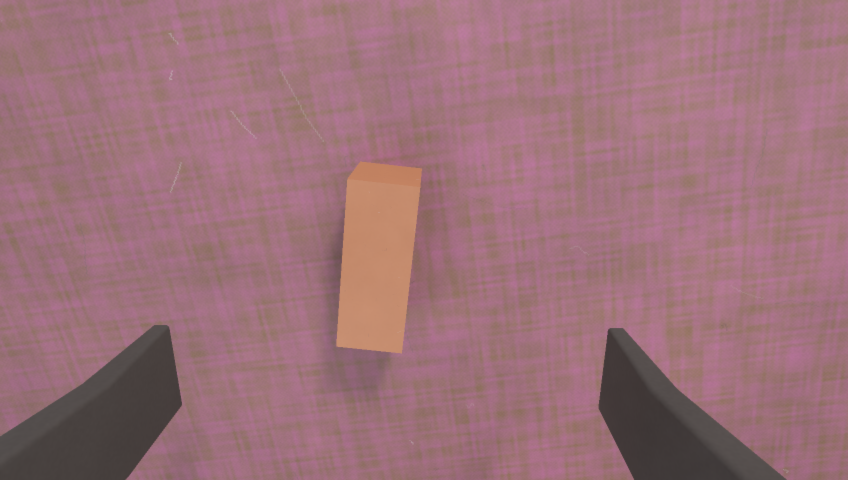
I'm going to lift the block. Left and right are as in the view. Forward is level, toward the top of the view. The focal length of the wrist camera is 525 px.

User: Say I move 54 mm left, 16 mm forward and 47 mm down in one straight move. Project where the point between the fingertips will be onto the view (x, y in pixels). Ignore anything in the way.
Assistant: (230, 243)

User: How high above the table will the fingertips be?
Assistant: 14 mm

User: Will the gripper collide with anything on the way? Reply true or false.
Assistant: true

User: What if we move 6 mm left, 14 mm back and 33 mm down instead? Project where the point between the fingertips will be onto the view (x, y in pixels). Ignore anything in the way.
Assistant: (377, 351)
